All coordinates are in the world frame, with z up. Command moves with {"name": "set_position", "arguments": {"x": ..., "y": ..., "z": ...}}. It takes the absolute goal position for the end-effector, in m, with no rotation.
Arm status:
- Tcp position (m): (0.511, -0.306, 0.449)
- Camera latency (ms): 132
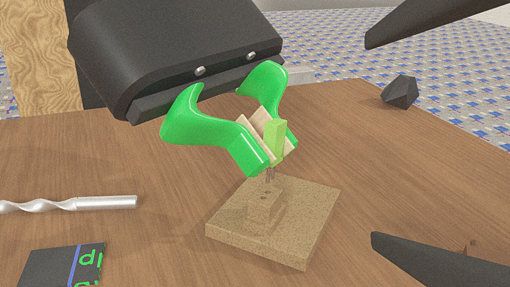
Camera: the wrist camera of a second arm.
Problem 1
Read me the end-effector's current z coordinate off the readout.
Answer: 0.449 m
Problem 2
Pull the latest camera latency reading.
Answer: 132 ms
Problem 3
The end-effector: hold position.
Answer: {"name": "set_position", "arguments": {"x": 0.511, "y": -0.306, "z": 0.449}}
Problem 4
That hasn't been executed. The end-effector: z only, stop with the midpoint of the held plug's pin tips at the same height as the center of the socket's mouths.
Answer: {"name": "set_position", "arguments": {"x": 0.511, "y": -0.306, "z": 0.441}}
